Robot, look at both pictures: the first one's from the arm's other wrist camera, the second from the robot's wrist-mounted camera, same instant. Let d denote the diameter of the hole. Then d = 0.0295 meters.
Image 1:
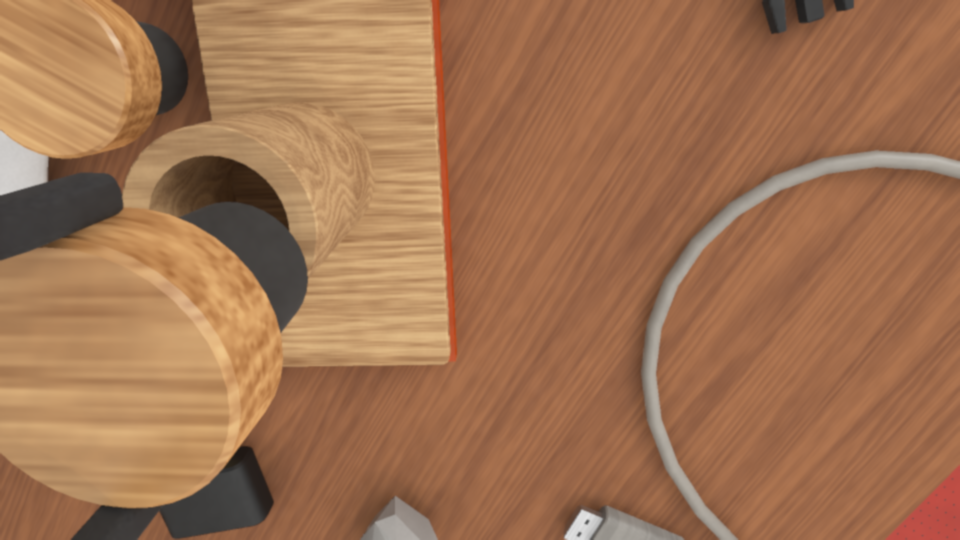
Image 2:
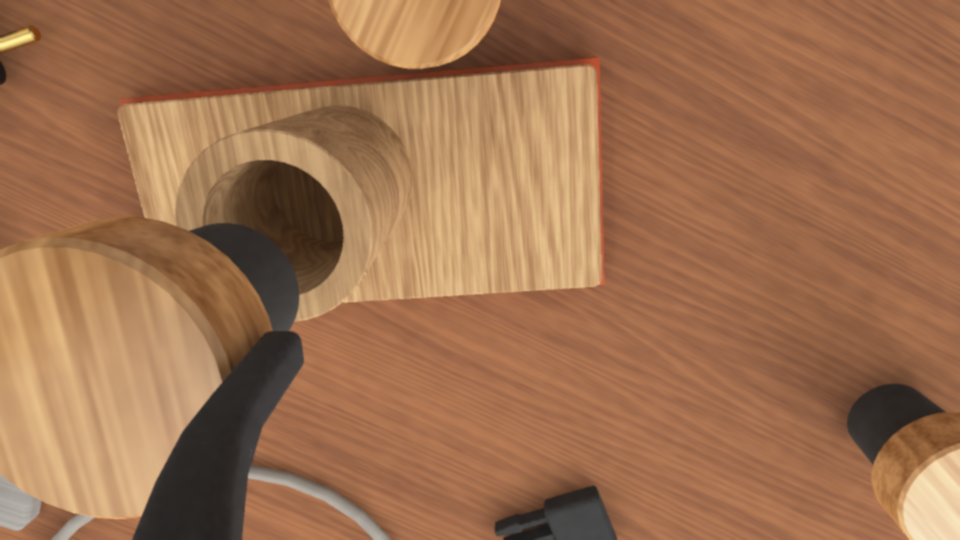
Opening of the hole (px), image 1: x=219, y=226
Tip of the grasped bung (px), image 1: x=240, y=270
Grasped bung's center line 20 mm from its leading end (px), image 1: x=184, y=313
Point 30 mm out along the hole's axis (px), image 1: x=140, y=274
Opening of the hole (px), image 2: x=273, y=231
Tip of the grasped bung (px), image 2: x=231, y=290
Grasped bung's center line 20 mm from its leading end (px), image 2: x=177, y=326
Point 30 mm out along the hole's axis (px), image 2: x=208, y=280
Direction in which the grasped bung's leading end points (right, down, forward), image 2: [0.07, -0.27, 0.96]
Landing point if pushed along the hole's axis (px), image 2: x=254, y=270
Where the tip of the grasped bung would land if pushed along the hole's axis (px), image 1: x=262, y=251

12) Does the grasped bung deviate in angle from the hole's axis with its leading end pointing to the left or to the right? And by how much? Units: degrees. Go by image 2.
2 degrees right

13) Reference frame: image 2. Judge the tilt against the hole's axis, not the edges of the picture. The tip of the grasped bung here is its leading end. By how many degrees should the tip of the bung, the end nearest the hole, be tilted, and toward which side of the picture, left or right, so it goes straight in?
2° to the left

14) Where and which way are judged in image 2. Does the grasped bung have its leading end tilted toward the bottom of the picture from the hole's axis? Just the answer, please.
Yes

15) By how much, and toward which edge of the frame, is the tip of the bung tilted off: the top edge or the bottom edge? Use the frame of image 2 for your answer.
3° toward the bottom edge

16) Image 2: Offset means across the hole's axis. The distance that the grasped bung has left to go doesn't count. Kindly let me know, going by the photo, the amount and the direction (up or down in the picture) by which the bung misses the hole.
Down, 9 mm

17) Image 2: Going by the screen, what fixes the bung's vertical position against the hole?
Bring it higher

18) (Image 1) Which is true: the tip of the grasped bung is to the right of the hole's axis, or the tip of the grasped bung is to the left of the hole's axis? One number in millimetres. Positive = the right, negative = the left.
9
